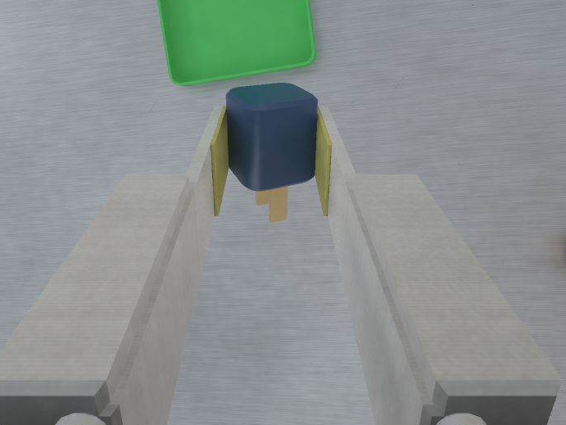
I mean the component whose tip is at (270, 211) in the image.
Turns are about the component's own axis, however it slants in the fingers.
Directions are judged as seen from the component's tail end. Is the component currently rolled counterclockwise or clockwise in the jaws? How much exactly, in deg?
23 degrees counterclockwise

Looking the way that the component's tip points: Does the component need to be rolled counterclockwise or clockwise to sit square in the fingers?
clockwise

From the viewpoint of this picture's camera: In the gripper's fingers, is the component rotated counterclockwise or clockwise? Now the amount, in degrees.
23 degrees counterclockwise
